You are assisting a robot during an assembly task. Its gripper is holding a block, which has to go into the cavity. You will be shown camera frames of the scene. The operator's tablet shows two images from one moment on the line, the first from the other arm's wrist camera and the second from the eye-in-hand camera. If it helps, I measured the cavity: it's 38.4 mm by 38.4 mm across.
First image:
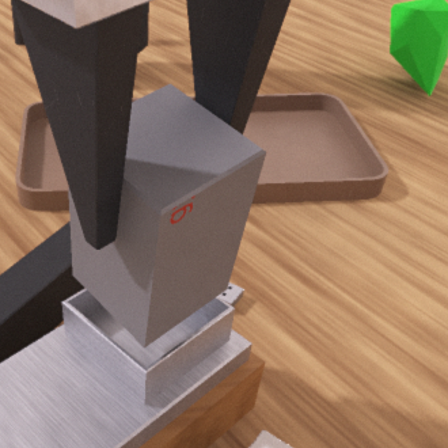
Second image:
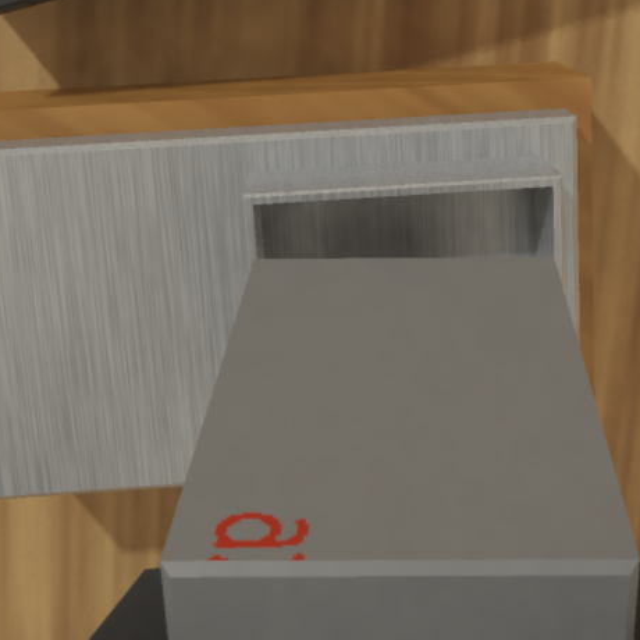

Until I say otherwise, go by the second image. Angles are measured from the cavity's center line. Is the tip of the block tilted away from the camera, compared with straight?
No

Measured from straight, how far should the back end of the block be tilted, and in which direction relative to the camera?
8°, toward the camera

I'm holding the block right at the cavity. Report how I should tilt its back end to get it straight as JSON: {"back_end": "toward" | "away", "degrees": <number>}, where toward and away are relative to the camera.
{"back_end": "toward", "degrees": 8}

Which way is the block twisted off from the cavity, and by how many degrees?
Clockwise, 2°

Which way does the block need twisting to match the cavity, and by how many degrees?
Counterclockwise, 2°

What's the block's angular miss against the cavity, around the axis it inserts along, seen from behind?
2 degrees clockwise

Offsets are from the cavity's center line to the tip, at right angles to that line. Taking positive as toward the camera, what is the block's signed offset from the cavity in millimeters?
-2 mm

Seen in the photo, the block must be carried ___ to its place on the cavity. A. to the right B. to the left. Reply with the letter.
A

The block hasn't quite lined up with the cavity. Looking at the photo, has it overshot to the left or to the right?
It has overshot to the left.

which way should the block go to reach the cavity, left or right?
right

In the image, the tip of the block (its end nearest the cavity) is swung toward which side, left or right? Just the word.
right
